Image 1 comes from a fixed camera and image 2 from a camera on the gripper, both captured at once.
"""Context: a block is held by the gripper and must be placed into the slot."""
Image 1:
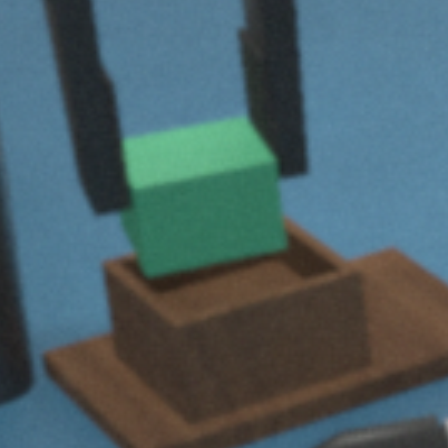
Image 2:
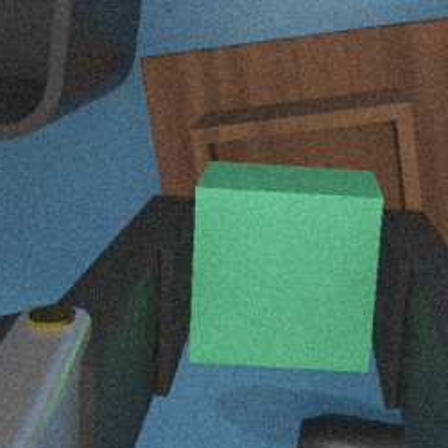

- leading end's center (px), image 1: (203, 237)
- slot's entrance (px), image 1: (229, 266)
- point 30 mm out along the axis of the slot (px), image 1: (212, 141)
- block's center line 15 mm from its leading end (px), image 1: (194, 174)
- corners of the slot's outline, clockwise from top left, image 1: (119, 262), (272, 218), (342, 269), (183, 318)
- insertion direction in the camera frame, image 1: [0.05, 0.93, 0.36]
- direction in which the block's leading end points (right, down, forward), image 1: [0.05, 0.93, 0.36]
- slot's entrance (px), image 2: (314, 222)
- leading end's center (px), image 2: (286, 243)
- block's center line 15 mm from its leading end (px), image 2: (284, 270)
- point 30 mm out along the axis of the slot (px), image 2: (316, 274)
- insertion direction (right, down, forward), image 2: [0.00, -0.19, 0.98]
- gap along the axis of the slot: 8.8 mm
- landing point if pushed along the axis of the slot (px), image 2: (287, 230)
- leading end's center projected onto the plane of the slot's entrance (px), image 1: (208, 274)

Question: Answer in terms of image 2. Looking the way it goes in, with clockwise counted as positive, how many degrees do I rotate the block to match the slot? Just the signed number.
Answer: -11

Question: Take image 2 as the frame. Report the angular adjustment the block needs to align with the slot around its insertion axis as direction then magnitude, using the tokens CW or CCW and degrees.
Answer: CCW 11

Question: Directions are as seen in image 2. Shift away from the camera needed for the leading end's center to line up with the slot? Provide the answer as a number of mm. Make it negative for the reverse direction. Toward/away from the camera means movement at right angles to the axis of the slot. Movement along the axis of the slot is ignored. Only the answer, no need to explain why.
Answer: -1.7

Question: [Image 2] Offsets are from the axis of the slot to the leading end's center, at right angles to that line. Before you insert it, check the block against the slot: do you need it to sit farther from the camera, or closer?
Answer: Closer
